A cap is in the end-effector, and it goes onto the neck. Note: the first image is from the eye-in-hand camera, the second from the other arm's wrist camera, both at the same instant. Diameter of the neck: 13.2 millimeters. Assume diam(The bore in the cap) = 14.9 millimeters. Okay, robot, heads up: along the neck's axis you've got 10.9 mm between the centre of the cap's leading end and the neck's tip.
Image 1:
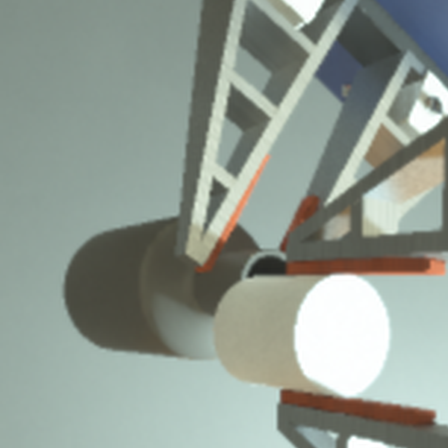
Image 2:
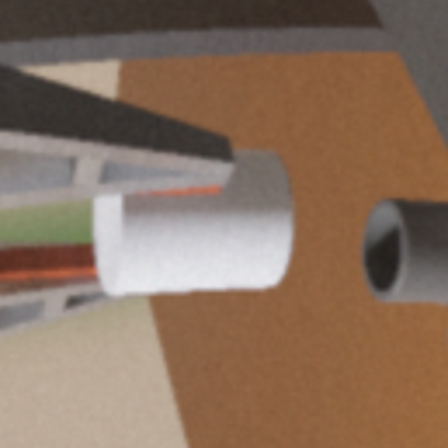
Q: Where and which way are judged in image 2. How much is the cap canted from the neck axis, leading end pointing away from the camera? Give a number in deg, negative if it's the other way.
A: 2
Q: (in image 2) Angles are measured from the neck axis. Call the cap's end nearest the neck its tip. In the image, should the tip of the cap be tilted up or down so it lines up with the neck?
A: down
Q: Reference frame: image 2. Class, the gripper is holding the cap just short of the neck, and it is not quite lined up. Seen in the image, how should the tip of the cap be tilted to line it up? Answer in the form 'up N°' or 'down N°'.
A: down 3°
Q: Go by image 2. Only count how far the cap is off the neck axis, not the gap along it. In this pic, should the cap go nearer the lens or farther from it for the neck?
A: Nearer
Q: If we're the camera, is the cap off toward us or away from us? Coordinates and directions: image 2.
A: away from us
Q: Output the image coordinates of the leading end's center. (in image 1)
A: (257, 330)
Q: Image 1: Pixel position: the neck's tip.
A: (270, 284)
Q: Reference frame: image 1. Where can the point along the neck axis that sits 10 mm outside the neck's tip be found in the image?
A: (302, 283)
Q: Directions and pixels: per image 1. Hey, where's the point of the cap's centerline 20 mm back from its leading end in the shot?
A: (336, 335)
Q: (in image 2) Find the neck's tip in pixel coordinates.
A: (382, 249)
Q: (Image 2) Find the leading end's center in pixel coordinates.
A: (268, 217)
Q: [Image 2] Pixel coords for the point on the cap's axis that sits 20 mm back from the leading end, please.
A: (120, 221)
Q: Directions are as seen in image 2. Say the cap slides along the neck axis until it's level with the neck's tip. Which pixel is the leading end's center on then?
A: (344, 220)
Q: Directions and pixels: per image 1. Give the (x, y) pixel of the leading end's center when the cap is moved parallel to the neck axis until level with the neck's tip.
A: (224, 329)
